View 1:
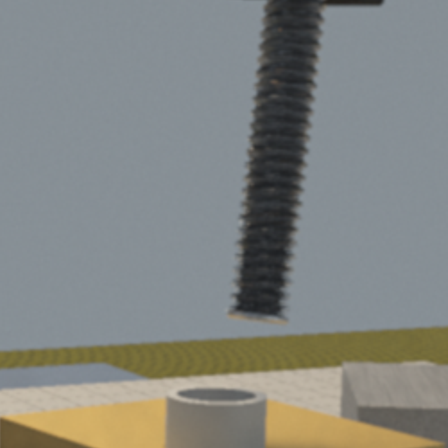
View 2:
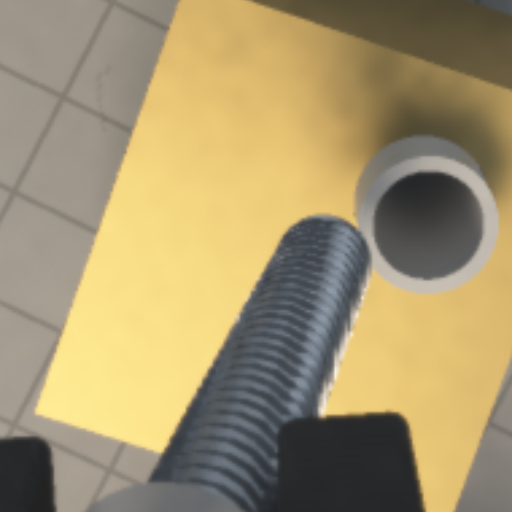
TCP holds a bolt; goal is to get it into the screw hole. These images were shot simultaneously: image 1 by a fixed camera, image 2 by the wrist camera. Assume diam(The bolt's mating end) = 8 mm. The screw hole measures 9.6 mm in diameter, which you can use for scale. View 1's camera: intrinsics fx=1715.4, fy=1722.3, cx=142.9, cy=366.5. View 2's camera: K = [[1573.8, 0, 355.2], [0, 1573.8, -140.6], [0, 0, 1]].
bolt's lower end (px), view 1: (257, 321)
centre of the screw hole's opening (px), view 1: (216, 394)
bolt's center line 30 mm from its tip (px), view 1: (286, 76)
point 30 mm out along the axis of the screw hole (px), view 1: (224, 139)
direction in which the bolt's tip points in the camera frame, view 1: [-0.12, 0.99, 0.00]
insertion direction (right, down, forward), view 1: [-0.02, 0.99, 0.16]
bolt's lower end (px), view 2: (325, 259)
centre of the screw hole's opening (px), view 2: (428, 225)
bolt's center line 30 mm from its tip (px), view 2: (247, 431)
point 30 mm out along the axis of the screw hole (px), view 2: (472, 369)
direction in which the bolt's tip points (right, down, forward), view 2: [0.14, -0.10, 0.99]
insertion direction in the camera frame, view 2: [-0.05, -0.09, 0.99]
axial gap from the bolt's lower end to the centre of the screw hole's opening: 7.9 mm
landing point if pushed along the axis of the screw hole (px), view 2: (322, 228)
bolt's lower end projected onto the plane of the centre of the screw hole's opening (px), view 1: (255, 384)
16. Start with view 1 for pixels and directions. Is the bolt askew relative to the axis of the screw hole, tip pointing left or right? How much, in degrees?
left, 4.9°
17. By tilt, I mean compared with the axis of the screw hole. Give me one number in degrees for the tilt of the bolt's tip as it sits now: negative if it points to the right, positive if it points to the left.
+4.9°
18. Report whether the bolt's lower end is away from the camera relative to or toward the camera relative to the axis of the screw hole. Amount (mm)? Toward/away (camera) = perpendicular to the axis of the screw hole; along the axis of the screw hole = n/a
away, 7.8 mm
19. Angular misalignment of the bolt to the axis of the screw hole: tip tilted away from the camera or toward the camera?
toward
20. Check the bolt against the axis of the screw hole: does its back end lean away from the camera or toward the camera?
away
